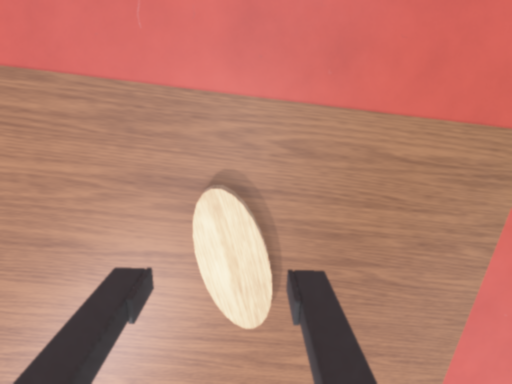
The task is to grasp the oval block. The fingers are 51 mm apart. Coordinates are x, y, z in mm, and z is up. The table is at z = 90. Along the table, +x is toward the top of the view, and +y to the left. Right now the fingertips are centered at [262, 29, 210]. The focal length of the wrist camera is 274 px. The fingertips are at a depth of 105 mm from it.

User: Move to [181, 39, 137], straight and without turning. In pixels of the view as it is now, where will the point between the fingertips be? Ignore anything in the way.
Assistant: [221, 318]

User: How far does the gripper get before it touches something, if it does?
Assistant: All the way
